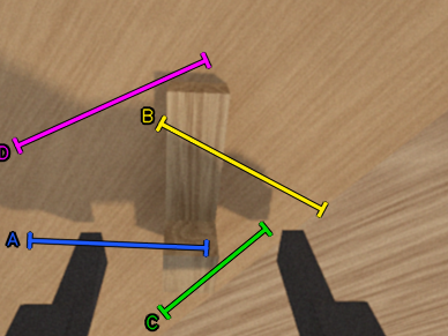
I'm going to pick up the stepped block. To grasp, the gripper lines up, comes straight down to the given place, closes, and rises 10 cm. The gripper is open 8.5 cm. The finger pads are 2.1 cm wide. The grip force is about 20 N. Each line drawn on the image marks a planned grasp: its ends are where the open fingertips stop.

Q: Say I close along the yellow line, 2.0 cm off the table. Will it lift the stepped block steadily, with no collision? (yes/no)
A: no
